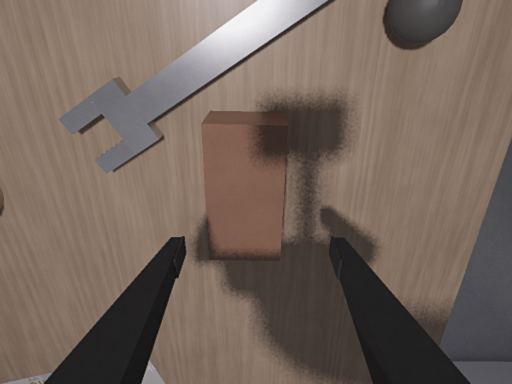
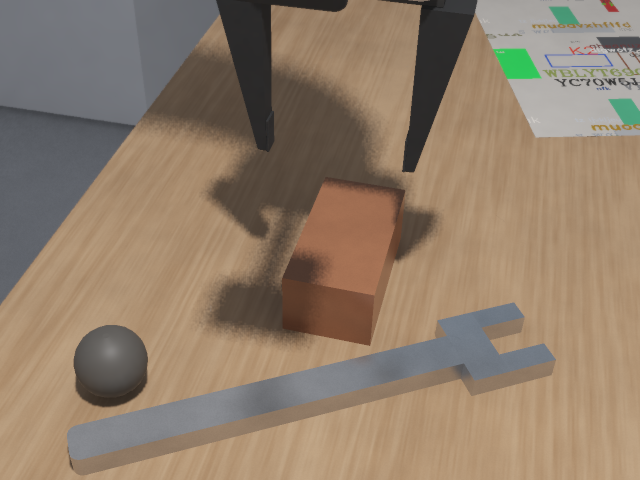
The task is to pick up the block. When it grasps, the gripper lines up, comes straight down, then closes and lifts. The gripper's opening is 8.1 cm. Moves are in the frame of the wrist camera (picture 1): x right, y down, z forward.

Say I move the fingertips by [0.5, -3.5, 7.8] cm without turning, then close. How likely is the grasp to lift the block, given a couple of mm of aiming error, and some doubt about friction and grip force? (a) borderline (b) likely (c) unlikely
a

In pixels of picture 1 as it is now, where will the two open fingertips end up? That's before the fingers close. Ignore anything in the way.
[213, 185] and [313, 185]

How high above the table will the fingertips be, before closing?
1.2 cm

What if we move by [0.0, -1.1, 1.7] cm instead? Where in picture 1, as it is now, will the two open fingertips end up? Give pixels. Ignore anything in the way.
[191, 221] and [323, 222]

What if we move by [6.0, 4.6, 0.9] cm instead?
[289, 320] and [427, 320]

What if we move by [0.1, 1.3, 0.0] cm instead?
[187, 266] and [331, 267]

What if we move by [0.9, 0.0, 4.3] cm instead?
[211, 234] and [327, 234]

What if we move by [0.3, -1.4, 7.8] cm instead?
[210, 211] and [311, 211]

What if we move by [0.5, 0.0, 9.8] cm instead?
[216, 226] and [309, 226]

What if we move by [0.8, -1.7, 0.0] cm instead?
[199, 214] and [343, 215]

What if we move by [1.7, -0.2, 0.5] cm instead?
[217, 240] and [357, 240]
